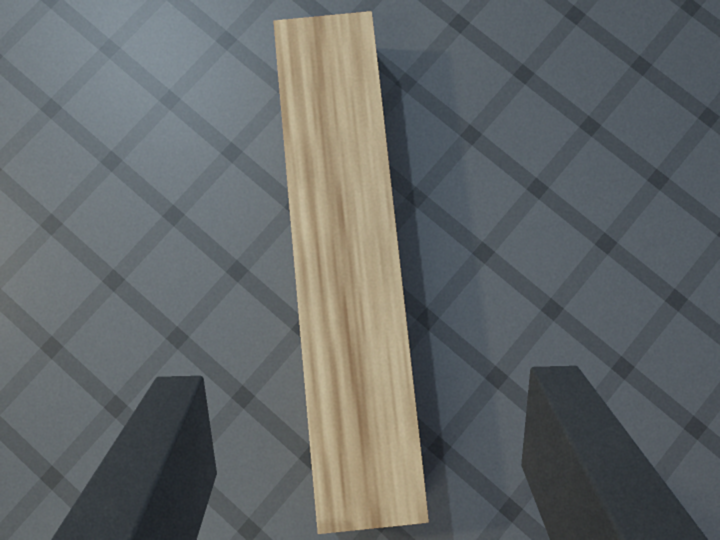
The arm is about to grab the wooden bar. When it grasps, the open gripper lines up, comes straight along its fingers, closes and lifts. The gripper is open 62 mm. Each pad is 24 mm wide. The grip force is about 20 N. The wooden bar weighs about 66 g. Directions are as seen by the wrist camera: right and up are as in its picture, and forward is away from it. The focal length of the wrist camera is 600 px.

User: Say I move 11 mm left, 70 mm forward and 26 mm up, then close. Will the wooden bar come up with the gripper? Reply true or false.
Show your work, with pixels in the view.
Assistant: Open fingertips: (231, 285) and (428, 280)
Their height above the table: 12 mm
Way in: clear.
The fingers overlap it by 20 mm from their tips.
Width at the pads: 30 mm
Once gripped, the pads press on it head-on.
Weight: about 66 g
Center of mass: (347, 262)
The pads can hold that.
Answer: true

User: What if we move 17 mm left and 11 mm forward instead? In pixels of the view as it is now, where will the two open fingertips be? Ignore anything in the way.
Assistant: (145, 414) and (433, 406)

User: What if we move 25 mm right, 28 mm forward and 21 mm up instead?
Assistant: (341, 311) and (596, 305)

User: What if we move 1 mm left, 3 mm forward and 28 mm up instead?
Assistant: (206, 282) and (514, 274)

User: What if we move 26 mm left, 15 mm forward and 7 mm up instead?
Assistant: (109, 376) and (388, 369)

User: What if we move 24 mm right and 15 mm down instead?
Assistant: (331, 504) and (646, 496)

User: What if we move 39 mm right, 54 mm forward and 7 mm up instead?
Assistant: (393, 354) and (609, 349)

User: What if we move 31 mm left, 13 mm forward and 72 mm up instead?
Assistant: (83, 83) and (367, 76)
